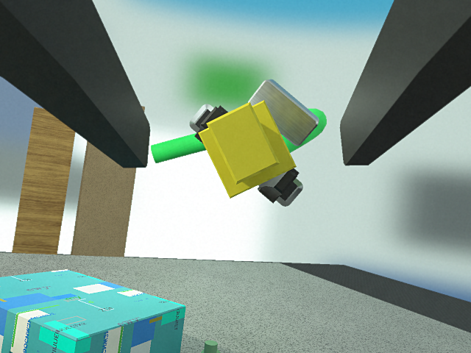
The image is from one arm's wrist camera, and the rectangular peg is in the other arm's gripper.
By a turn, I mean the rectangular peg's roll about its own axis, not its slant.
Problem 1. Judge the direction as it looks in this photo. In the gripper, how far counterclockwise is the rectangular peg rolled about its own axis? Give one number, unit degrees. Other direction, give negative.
-24
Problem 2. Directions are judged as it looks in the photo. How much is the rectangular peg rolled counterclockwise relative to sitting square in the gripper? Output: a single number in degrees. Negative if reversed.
-24
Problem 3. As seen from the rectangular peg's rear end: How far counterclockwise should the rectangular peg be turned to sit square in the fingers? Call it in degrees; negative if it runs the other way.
-24
